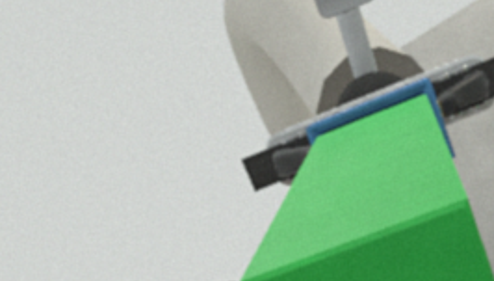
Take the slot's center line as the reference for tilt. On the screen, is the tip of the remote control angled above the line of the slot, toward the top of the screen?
Yes

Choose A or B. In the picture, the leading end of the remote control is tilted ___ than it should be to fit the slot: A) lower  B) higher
B

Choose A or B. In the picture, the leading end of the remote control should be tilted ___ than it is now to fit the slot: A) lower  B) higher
A
